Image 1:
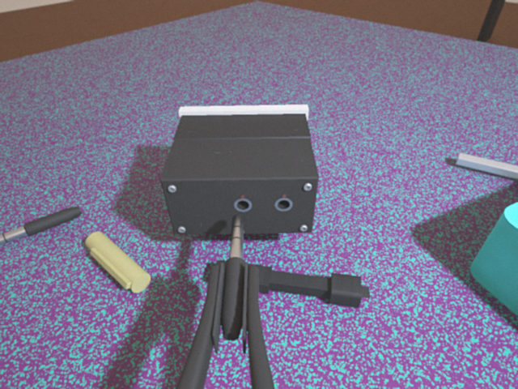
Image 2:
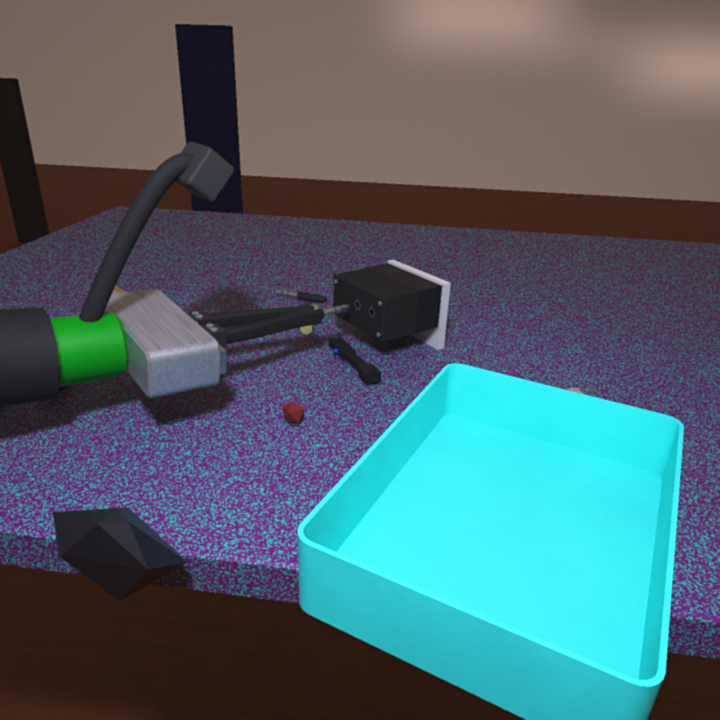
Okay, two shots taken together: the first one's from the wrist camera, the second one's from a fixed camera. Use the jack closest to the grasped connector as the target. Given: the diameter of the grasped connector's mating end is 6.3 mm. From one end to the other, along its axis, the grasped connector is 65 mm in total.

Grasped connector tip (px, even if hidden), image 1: (238, 217)
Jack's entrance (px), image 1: (243, 205)
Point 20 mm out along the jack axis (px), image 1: (241, 232)
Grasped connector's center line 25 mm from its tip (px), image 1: (236, 254)
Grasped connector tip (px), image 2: (348, 306)
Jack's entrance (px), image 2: (357, 305)
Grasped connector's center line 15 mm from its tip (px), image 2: (335, 310)
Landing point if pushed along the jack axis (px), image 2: (356, 305)
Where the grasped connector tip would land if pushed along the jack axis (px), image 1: (239, 206)
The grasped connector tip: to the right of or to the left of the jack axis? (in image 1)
Left
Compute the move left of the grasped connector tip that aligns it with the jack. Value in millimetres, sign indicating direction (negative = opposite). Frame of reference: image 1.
-2.1
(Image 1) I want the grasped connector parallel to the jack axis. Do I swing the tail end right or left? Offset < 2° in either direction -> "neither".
neither
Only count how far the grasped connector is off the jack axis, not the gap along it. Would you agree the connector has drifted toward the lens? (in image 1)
No
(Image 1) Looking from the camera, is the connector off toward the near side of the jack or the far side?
Far side
